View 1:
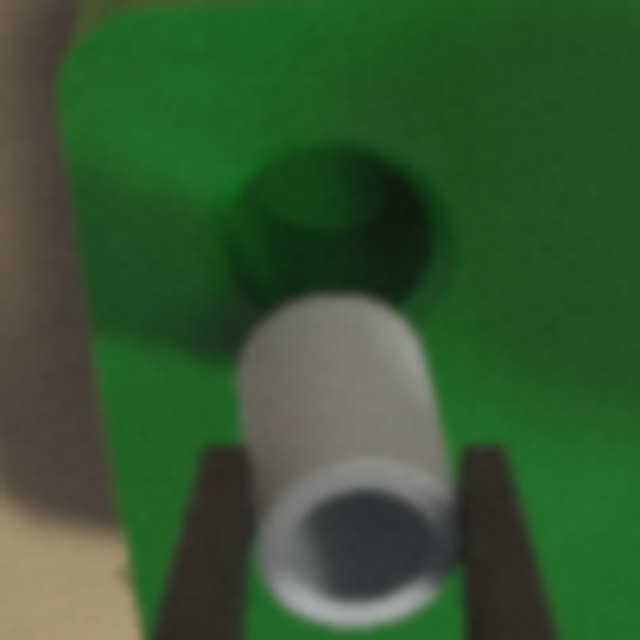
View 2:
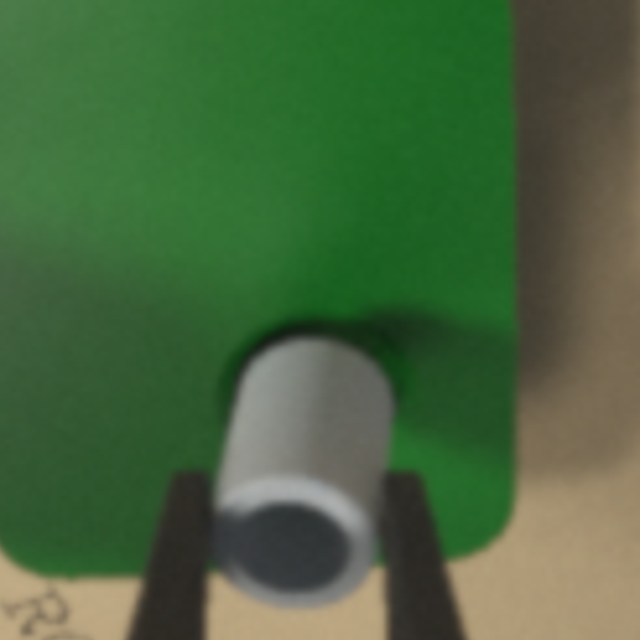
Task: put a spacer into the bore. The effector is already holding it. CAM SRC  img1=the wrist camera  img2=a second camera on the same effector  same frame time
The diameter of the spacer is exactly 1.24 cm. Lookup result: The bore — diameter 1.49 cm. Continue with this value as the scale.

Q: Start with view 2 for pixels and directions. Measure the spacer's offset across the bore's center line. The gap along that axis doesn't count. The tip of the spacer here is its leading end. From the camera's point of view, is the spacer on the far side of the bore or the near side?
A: The near side

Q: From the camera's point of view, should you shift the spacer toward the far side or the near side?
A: The far side

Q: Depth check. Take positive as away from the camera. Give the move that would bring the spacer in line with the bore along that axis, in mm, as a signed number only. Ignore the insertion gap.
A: +5

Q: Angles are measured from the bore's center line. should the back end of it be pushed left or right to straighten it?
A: right
